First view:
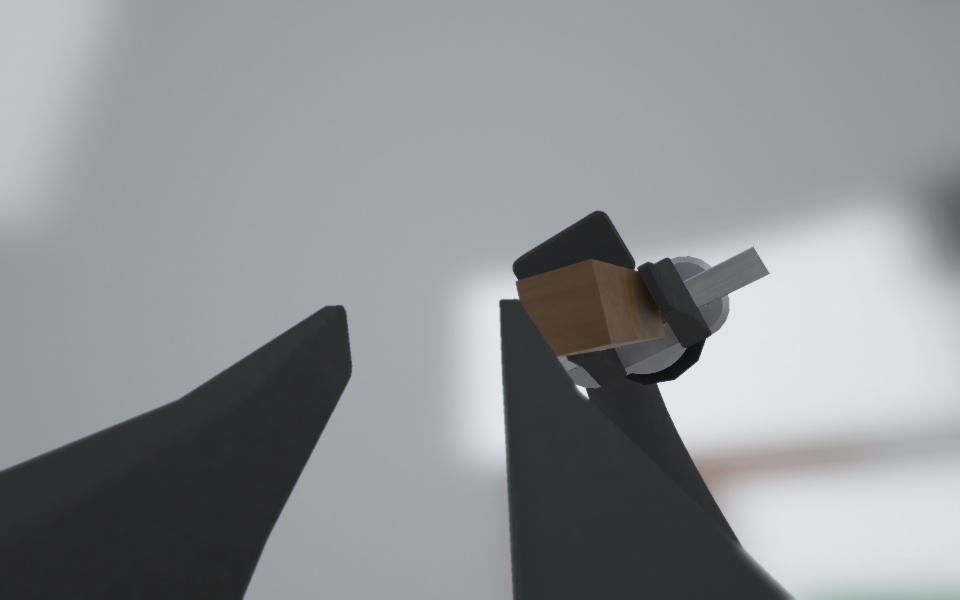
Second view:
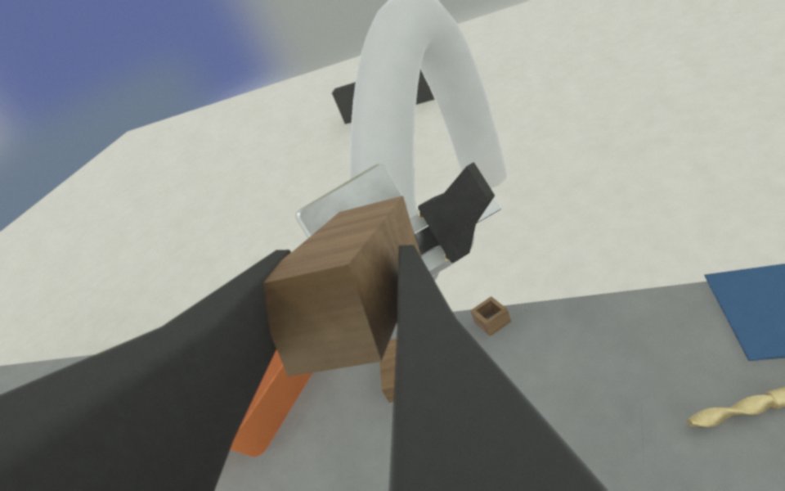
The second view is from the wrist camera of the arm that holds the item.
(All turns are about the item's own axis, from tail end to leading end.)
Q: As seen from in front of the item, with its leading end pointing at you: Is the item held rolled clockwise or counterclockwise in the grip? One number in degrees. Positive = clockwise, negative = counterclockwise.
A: +14
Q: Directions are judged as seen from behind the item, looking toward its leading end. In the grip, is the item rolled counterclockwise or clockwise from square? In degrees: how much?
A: counterclockwise, 14°
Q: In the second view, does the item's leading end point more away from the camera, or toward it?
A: away
